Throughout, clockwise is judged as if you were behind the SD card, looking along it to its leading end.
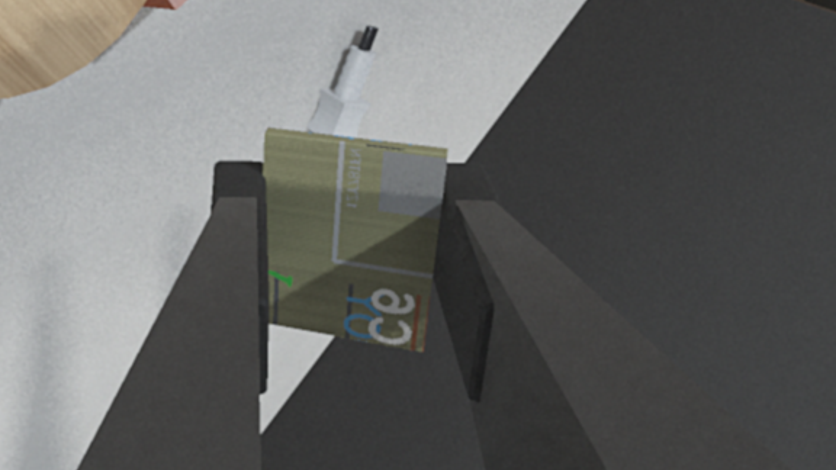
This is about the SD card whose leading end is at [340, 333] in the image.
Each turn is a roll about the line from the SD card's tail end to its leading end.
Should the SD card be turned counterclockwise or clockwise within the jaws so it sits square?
counterclockwise
